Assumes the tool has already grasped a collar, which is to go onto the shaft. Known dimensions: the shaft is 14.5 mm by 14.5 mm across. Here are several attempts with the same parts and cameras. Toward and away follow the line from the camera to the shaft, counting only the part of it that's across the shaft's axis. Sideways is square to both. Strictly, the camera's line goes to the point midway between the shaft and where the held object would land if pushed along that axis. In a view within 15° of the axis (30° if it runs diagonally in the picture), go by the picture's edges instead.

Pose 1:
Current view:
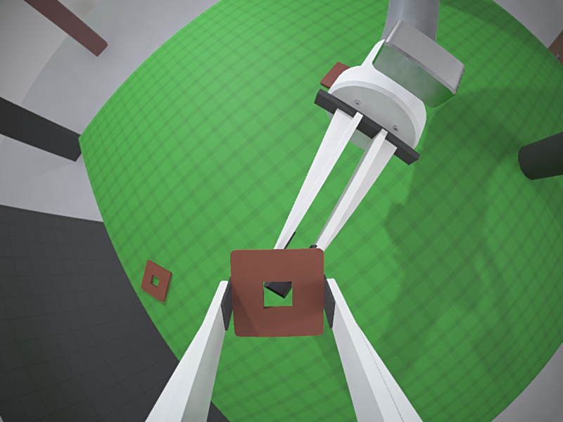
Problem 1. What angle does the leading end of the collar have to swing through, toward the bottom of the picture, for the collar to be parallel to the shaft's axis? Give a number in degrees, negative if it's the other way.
0
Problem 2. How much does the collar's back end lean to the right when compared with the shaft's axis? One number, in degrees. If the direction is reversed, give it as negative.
-1

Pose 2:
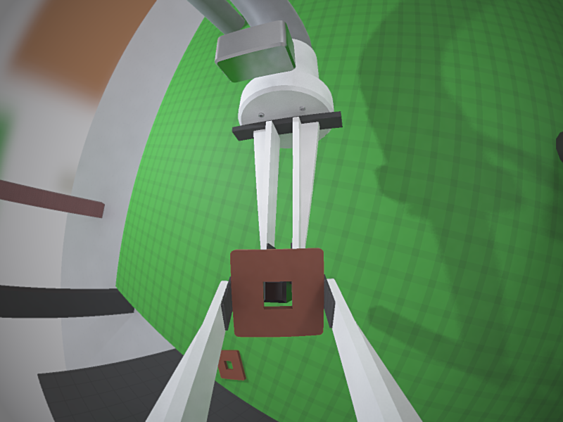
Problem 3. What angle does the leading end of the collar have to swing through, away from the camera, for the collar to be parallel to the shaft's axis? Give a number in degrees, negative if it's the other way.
-13
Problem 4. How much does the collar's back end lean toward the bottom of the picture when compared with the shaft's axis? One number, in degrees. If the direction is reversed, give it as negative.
+14

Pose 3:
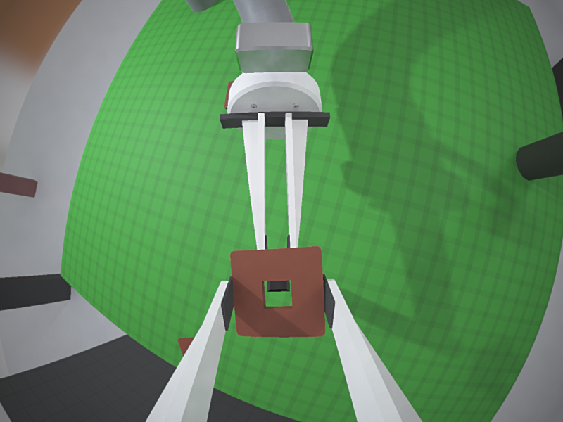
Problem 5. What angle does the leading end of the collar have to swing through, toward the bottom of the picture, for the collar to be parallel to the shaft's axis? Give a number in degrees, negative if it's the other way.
+2
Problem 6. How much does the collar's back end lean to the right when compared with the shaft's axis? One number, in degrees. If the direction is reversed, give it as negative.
-11
